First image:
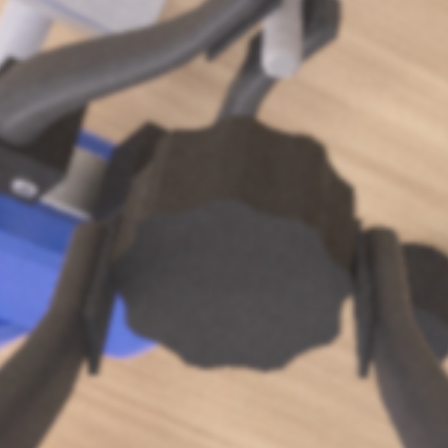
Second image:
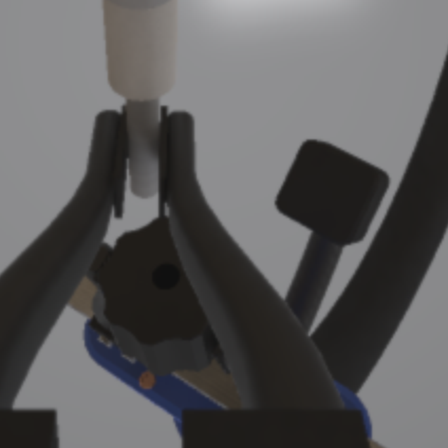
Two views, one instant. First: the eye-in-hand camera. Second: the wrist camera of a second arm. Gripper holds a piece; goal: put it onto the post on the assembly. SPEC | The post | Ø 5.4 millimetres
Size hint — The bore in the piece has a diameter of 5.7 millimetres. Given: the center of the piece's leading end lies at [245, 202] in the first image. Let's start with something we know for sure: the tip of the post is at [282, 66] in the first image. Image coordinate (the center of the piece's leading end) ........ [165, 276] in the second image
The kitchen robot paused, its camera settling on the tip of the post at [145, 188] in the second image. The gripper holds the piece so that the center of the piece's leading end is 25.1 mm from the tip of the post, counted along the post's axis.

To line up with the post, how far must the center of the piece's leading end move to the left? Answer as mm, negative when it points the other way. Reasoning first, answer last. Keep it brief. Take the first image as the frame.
Leading end at [245, 202], post at [282, 66]
Gap along the axis ≈ 25.1 mm
Pushed straight on, it lands at [249, 66]
Its miss has a component of 32.8 px to the left
Scale that way ≈ 7.23 px/mm
Offset = 32.8 / 7.23 = 4.5 mm
Answer: -4.5

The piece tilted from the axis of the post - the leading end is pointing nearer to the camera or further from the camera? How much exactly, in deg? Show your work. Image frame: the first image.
If it were straight, the piece would be seen about 48° from end-on
It's seen about 42° from end-on
Its back end leans 48 - 42 = 6° nearer to the camera, so its leading end points further from the camera
Answer: Further, 6°

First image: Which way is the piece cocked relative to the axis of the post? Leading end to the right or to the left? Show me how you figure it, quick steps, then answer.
Leading end at [245, 202]
10 mm back along its center line: [235, 260]
If it were straight, that would be at [242, 267]
The difference has a component of 7.0 px to the left
At about 8.7 px/mm, that's 7.0 / 8.7 = 0.8 mm
Its back end leans asin(0.8 / 10) = 5° that way, so its leading end points to the right
Answer: Right

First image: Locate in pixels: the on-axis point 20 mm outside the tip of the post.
[282, 172]

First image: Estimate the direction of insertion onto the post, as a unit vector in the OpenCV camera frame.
[-0.04, -0.68, 0.73]

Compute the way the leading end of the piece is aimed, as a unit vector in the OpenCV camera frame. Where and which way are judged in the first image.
[0.04, -0.59, 0.81]

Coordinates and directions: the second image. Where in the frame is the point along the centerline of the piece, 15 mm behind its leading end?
[175, 310]

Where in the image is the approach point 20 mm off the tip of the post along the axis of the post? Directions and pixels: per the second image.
[146, 250]

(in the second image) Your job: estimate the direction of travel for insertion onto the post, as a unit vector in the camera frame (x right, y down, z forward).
[0.02, -0.73, -0.68]

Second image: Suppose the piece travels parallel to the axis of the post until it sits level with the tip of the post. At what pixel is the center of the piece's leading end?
[166, 200]
